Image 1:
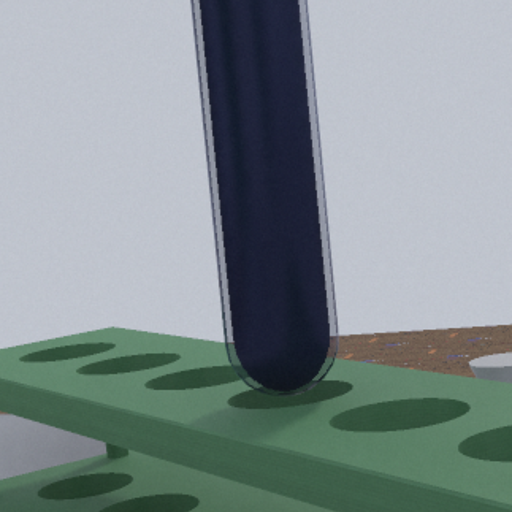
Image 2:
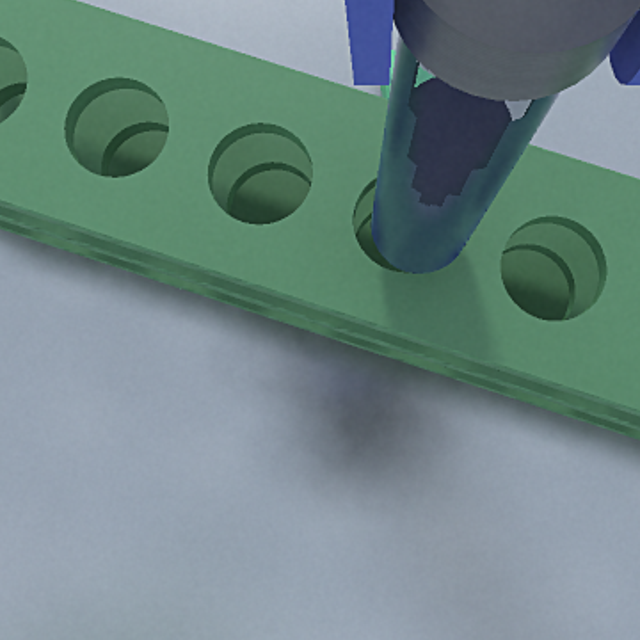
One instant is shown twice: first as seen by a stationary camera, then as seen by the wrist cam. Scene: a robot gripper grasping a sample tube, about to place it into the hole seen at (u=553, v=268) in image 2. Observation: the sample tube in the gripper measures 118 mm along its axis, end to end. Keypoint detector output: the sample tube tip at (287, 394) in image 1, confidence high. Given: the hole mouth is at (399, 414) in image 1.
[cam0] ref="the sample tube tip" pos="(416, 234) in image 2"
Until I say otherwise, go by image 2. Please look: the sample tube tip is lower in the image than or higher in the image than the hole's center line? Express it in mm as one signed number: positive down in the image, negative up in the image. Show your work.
Tip at (416, 234), hole at (553, 268)
Gap along the axis ≈ 0.7 mm
Pushed straight in, it lands at (416, 235)
Its miss has a component of 32.3 px up in the image
Scale that way ≈ 5.15 px/mm
Offset = 32.3 / 5.15 = 6.3 mm
=> -6.3
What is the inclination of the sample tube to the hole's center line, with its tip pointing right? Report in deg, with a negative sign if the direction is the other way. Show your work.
Tip at (416, 234)
50 mm back along its center line: (442, 162)
If it were straight, that would be at (435, 166)
The difference has a component of 7.6 px right
At about 6.99 px/mm, that's 7.6 / 6.99 = 1.1 mm
Its rear end leans asin(1.1 / 50) = 1° that way, so its tip points left
=> -1
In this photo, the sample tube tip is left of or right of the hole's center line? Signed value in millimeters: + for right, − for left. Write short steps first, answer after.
Tip at (416, 234), hole at (553, 268)
Gap along the axis ≈ 0.7 mm
Pushed straight in, it lands at (416, 235)
Its miss has a component of 136.7 px left
Scale that way ≈ 5.22 px/mm
Offset = 136.7 / 5.22 = 26.2 mm
=> -26.2
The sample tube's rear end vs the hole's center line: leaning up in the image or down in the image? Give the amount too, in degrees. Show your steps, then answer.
Tip at (416, 234)
50 mm back along its center line: (442, 162)
If it were straight, that would be at (435, 166)
The difference has a component of 3.9 px up in the image
At about 6.76 px/mm, that's 3.9 / 6.76 = 0.6 mm
Its rear end leans asin(0.6 / 50) = 1° that way, so its tip points down in the image
=> 1 deg up
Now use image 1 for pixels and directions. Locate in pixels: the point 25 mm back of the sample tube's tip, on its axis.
(272, 237)
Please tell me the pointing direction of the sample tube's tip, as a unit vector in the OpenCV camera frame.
[0.09, 0.99, 0.08]
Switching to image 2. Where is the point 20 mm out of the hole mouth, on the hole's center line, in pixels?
(575, 249)
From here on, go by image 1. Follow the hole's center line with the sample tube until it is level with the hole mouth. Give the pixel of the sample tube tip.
(287, 398)
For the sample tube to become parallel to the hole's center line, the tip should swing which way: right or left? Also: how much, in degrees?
1 deg right
